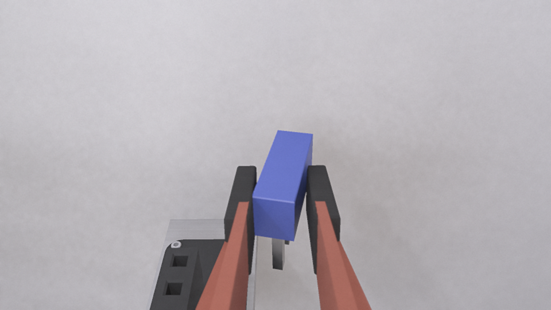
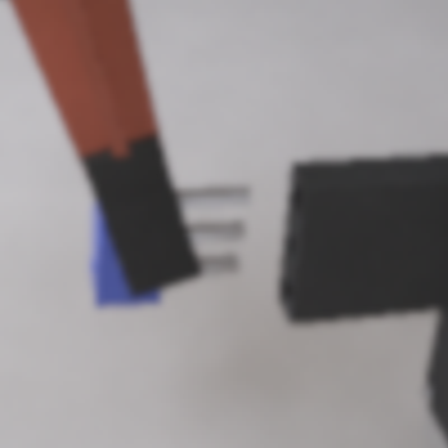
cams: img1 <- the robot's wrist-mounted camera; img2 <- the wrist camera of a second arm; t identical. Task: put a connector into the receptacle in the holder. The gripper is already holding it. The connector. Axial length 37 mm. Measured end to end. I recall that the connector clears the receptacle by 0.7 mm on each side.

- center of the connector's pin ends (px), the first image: (285, 240)
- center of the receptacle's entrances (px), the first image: (173, 287)
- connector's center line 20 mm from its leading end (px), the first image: (285, 201)
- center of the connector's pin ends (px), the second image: (243, 230)
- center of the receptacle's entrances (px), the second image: (290, 245)
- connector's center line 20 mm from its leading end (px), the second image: (164, 234)
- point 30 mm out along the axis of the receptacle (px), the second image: (151, 254)
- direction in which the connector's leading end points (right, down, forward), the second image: [0.97, -0.02, 0.25]
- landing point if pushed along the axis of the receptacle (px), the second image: (244, 230)
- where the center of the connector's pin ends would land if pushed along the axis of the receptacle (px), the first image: (285, 240)
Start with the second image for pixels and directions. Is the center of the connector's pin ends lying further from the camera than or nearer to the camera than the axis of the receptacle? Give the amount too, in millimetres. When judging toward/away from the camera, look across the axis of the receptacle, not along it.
43.1 mm further
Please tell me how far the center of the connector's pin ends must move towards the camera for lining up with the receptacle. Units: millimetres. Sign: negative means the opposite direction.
+43.1
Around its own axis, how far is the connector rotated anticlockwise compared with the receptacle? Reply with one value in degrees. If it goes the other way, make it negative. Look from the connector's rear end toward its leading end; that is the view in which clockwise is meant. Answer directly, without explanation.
-12
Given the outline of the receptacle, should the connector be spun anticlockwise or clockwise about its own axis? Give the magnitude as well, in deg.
12° anticlockwise
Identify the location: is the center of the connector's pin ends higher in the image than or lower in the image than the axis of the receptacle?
higher
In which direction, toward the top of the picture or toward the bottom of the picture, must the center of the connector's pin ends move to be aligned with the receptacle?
down
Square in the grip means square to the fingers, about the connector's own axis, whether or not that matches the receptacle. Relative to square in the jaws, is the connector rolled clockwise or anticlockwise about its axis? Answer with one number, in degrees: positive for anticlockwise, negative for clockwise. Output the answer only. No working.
-12
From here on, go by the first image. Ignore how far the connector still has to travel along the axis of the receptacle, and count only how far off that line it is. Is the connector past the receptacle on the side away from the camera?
Yes
